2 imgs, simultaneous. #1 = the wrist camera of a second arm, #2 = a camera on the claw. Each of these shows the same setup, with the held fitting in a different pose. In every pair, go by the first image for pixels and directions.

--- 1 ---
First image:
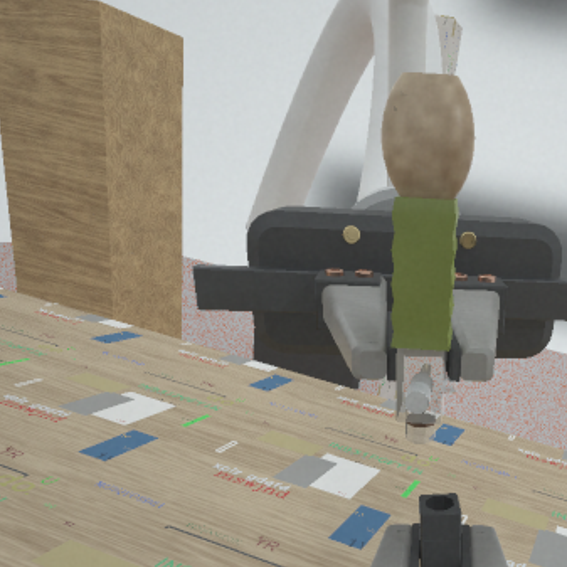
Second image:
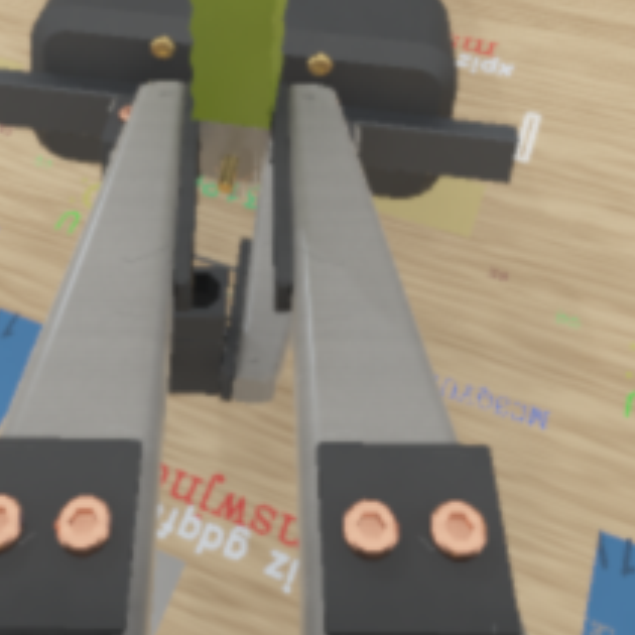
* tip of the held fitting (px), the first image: (420, 438)
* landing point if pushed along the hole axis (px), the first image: (422, 518)

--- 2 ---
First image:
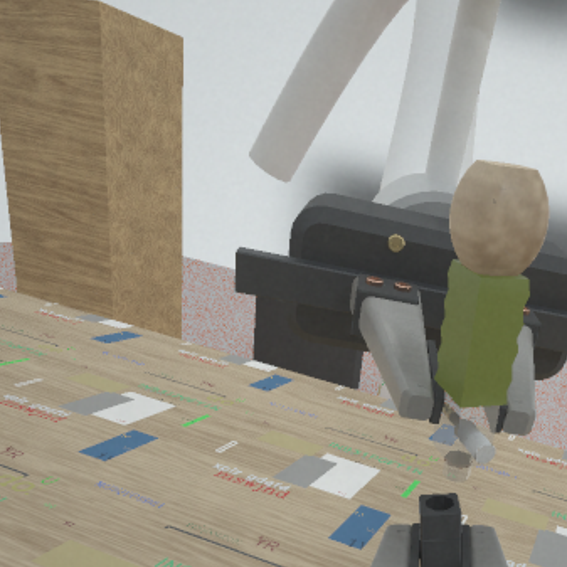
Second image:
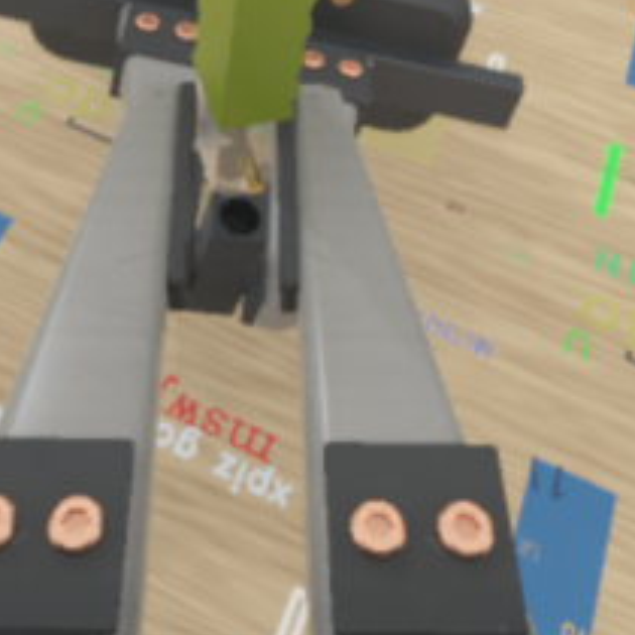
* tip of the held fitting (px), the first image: (456, 475)
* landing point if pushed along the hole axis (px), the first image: (455, 504)

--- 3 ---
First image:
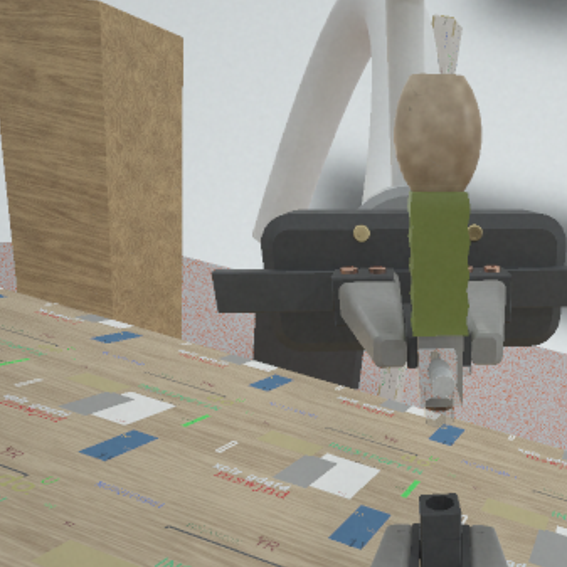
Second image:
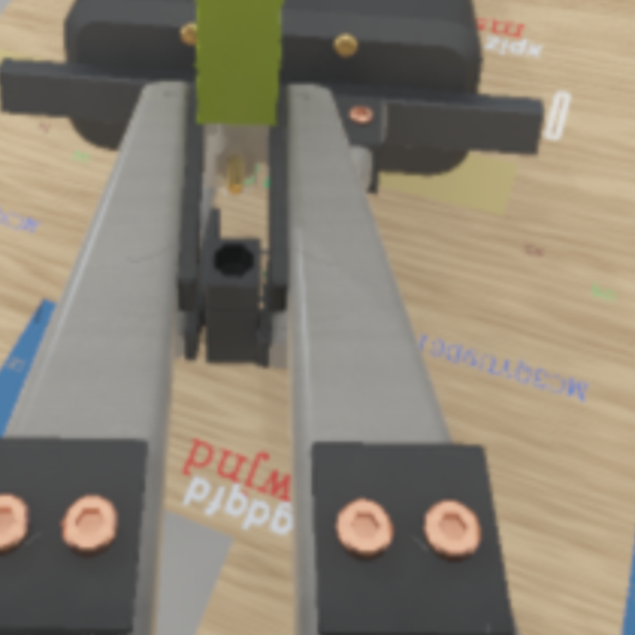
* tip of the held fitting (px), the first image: (439, 422)
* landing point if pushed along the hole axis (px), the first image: (439, 503)
